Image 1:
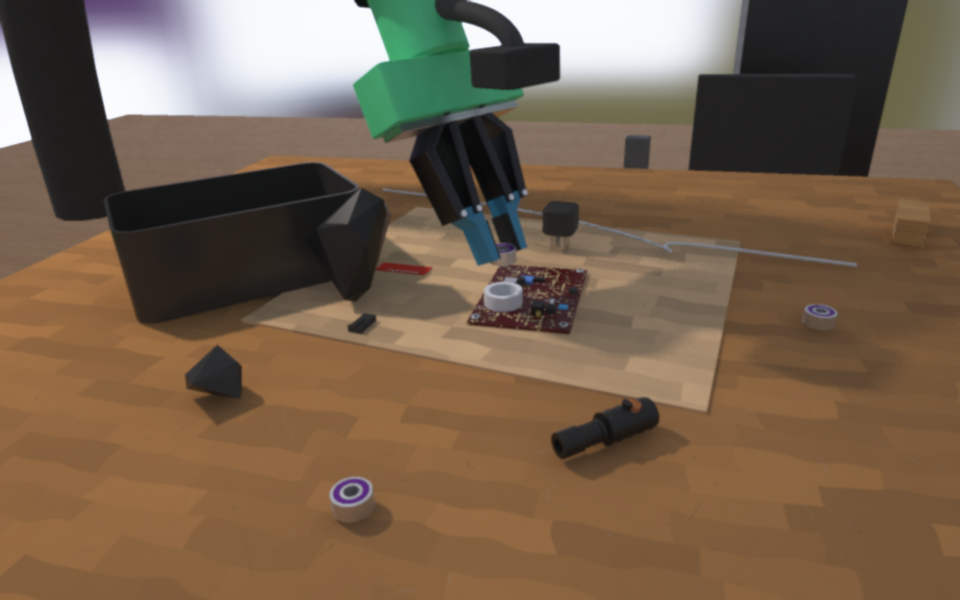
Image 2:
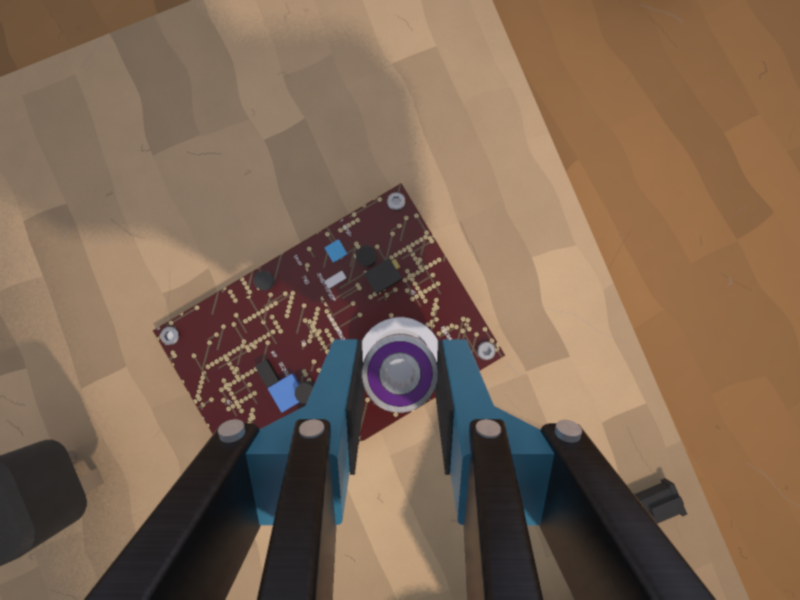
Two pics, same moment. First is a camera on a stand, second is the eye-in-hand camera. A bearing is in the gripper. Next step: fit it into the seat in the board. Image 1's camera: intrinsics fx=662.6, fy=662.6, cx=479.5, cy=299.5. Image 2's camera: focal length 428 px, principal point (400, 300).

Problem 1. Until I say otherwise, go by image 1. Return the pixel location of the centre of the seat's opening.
(503, 289)

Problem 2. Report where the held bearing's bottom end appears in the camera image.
(502, 260)

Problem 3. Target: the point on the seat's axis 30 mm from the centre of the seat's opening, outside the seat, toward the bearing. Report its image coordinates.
(502, 253)

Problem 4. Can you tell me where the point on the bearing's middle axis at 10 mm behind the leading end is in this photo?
(502, 248)

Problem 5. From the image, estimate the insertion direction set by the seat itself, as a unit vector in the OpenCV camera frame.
[0.03, 0.90, 0.44]

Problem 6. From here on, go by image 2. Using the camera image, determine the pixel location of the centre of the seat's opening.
(400, 359)

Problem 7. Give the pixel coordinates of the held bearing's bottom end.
(400, 368)

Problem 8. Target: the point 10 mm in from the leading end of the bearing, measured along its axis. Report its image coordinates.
(400, 373)

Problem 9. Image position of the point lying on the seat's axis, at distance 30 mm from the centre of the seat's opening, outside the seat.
(400, 371)

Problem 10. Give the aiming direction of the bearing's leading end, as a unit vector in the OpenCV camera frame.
[0.00, 0.03, 1.00]

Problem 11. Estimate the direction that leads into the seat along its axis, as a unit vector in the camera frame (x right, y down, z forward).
[0.00, 0.03, 1.00]

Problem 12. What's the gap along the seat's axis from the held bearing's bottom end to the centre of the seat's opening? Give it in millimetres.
24.1 mm

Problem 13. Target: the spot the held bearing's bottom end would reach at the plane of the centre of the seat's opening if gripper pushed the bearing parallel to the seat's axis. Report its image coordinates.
(400, 359)

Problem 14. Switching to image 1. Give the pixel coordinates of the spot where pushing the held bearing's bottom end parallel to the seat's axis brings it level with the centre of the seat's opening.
(503, 289)
